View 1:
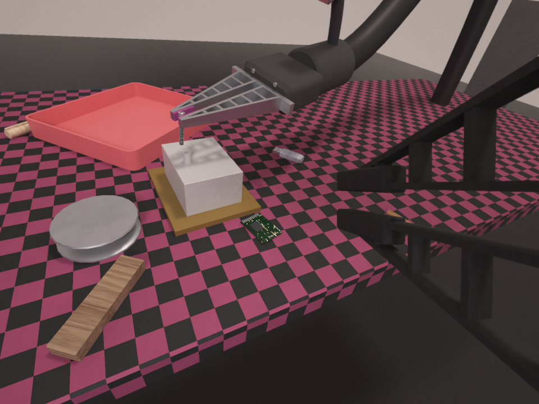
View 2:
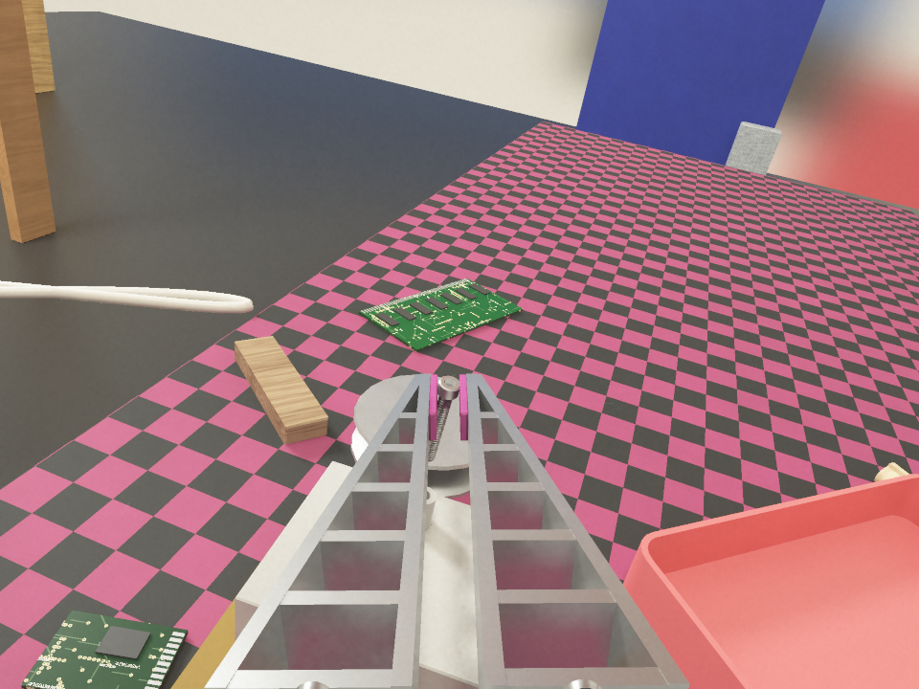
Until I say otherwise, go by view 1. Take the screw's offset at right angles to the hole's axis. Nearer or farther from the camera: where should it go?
farther
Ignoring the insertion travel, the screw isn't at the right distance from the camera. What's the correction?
Move it farther from the camera.
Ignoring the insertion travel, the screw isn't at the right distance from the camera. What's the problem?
It's too close to the camera.
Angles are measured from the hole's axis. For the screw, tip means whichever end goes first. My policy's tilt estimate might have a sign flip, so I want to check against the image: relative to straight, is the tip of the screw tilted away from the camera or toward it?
The tip is tilted toward the camera.
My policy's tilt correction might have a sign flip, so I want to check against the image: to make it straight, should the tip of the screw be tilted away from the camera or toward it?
The tip should be tilted away from the camera.
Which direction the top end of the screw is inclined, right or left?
It is inclined to the right.
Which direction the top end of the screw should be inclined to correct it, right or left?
It should be inclined to the left.
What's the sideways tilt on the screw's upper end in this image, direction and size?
Right, 5°
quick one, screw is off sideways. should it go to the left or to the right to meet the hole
to the right
